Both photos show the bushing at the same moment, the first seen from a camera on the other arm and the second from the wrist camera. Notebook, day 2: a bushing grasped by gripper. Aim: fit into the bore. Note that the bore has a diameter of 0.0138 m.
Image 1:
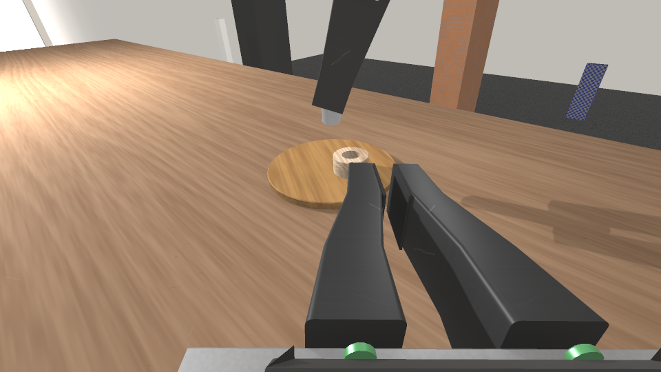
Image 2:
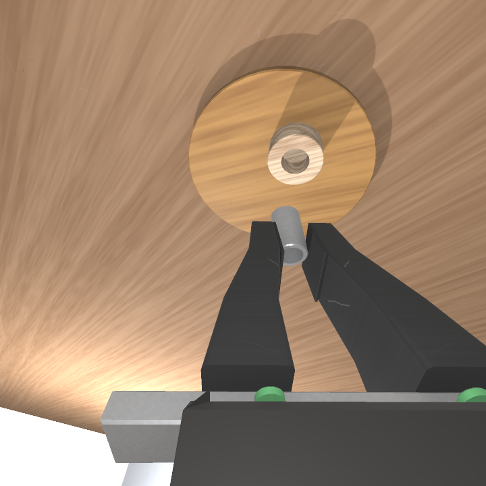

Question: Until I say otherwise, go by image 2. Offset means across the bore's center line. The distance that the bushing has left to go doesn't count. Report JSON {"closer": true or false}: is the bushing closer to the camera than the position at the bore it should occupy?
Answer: {"closer": false}

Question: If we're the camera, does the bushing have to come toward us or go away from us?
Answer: toward us

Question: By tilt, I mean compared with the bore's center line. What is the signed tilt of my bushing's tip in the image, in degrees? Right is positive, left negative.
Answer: -8°

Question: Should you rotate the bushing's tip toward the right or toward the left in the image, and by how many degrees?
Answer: Toward the right, 8°

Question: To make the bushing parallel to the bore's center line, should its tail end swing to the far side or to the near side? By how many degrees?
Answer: 1° to the near side

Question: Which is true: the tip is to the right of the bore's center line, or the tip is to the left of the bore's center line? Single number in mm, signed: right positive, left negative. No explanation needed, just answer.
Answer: -4

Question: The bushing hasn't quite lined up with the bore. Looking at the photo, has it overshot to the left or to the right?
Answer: It has overshot to the left.
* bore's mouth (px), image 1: (350, 154)
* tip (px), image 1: (331, 120)
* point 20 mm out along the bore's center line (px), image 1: (350, 129)
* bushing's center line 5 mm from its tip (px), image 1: (331, 114)
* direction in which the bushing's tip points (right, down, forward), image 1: [0.05, 0.76, 0.65]
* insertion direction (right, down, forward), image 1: [0.04, 0.84, 0.54]
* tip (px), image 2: (284, 217)
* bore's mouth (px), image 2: (295, 161)
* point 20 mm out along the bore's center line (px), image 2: (295, 185)
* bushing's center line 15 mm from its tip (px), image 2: (288, 240)
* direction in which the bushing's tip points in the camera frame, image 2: [-0.01, -0.72, 0.69]
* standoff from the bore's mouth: 26 mm
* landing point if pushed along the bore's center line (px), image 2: (286, 185)
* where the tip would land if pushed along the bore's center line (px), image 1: (332, 153)
